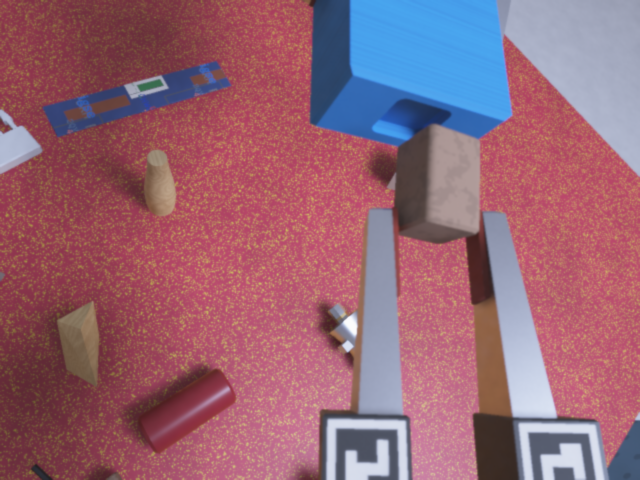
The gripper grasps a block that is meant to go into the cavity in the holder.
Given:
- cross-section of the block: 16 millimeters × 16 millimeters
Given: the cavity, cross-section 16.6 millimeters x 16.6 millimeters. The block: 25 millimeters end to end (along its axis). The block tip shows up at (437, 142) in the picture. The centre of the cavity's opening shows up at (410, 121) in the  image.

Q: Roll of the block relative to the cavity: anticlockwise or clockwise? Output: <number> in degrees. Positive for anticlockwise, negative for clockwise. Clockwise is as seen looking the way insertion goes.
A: -1
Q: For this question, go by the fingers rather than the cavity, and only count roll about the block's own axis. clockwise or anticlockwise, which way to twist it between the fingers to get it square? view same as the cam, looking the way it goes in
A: anticlockwise
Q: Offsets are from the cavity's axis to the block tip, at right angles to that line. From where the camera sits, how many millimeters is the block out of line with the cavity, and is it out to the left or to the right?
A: 6.5 mm, to the right
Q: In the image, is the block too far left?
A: No
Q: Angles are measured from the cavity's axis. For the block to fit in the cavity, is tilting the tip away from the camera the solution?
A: Yes
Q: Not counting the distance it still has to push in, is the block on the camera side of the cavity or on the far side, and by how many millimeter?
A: On the camera side, 1.7 mm.
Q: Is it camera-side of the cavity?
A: Yes.
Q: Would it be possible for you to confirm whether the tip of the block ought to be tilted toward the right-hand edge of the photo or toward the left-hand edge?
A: It ought to be tilted toward the left-hand edge.
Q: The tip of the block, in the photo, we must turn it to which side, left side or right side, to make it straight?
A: left
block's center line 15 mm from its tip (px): (435, 196)
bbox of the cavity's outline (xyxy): [369, 96, 455, 143]
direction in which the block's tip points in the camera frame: [0.10, -0.96, 0.25]
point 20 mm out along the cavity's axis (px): (414, 188)
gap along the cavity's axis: 8.3 mm
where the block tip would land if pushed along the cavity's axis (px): (435, 115)
